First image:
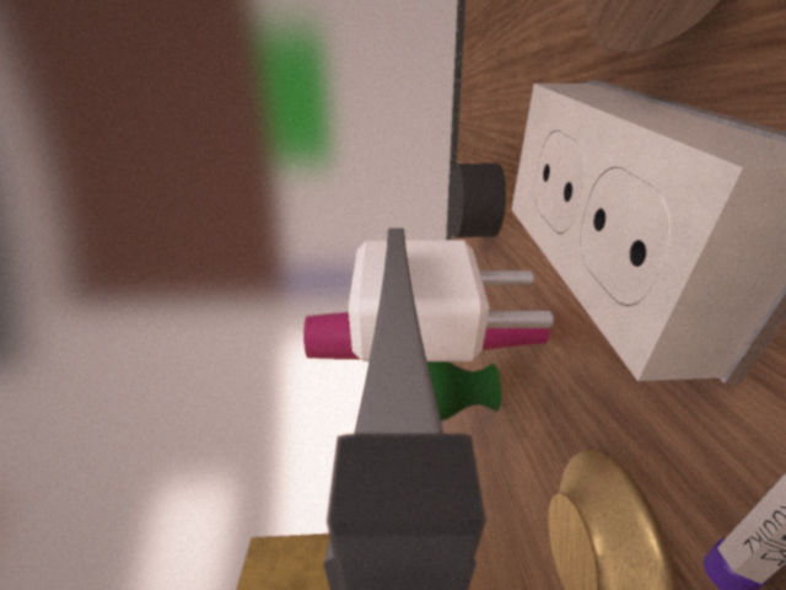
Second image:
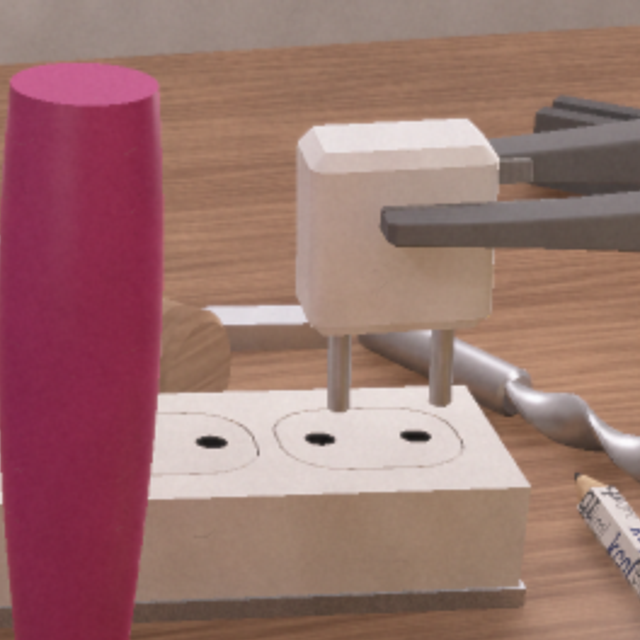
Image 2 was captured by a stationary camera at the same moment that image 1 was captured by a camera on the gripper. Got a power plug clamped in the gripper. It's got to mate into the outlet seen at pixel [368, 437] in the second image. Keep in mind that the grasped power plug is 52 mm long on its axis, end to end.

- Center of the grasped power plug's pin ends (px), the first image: (540, 297)
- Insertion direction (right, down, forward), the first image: [1.00, -0.03, 0.05]
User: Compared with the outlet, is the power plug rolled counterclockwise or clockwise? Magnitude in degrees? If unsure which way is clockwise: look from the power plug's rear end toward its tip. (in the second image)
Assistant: 3° clockwise
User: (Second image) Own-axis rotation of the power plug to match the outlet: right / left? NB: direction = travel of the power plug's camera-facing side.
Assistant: Right
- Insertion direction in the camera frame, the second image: [-0.03, 0.87, 0.49]
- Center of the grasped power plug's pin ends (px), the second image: (389, 406)
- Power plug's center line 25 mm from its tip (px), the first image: (450, 297)
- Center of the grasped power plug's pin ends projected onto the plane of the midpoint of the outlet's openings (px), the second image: (383, 479)
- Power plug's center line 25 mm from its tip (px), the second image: (393, 278)
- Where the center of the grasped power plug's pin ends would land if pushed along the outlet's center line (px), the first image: (592, 296)
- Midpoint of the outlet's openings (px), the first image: (617, 235)
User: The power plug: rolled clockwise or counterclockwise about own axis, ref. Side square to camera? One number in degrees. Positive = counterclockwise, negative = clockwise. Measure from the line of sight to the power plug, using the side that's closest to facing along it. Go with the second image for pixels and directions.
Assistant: 11
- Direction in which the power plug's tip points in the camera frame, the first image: [1.00, 0.00, 0.00]
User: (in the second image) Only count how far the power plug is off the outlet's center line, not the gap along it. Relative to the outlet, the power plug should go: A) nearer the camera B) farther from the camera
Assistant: B
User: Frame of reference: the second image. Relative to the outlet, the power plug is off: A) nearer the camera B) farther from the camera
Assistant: A
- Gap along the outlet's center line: 15 mm
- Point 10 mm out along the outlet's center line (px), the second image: (372, 389)
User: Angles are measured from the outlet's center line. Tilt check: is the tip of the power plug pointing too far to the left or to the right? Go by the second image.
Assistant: right
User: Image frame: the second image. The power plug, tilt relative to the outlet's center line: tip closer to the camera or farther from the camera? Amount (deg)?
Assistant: 1° farther
